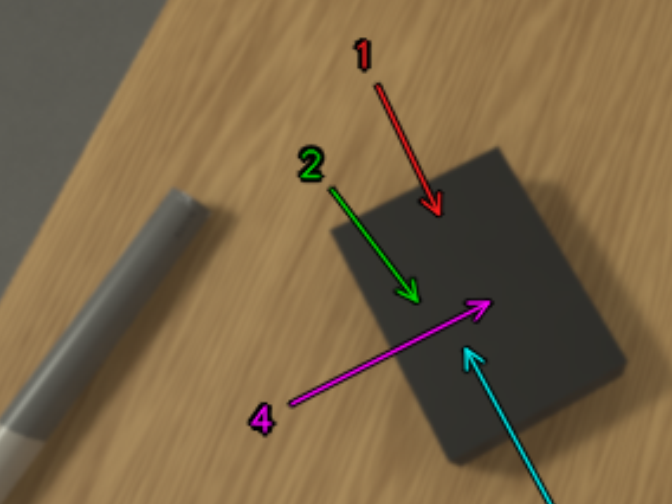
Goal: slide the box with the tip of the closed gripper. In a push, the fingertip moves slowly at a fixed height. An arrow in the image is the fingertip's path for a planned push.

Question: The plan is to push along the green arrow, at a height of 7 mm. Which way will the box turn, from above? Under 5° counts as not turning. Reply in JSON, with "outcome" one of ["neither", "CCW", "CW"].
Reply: {"outcome": "CCW"}
